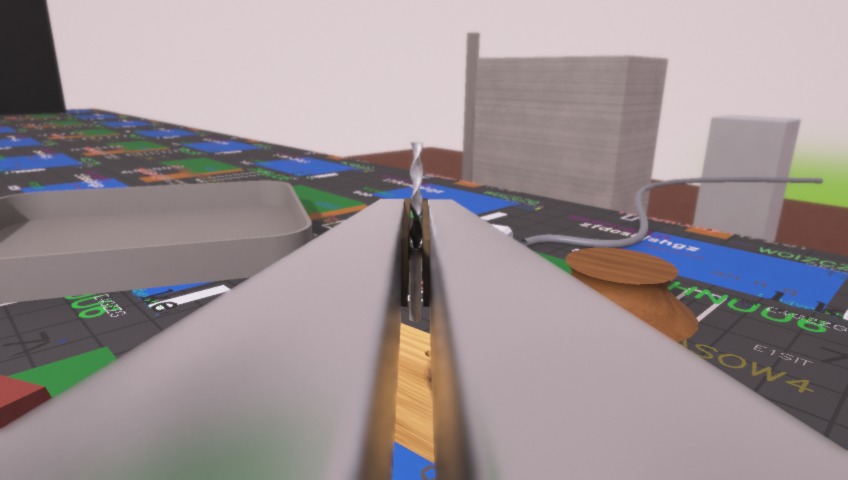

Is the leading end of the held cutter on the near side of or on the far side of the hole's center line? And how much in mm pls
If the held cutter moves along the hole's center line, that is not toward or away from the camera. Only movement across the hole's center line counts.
near side, 0.2 mm
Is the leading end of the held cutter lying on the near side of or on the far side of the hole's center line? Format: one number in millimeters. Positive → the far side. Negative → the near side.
-0.2
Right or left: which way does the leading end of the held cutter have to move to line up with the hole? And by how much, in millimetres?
right, 5.4 mm
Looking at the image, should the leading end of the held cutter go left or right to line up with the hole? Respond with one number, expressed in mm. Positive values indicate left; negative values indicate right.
-5.4
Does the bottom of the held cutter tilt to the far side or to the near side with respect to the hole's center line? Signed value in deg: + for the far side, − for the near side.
7
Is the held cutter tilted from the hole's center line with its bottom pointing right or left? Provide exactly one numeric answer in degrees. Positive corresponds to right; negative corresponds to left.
0
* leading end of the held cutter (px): (415, 319)
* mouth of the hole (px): (433, 353)
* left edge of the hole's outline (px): (425, 352)
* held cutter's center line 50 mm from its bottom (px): (416, 150)
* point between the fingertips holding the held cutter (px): (416, 225)
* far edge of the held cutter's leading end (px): (415, 316)
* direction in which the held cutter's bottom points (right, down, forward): [-0.01, 0.91, 0.41]
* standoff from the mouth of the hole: 10.9 mm
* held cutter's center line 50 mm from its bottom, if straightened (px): (416, 146)
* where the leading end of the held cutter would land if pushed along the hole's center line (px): (414, 353)
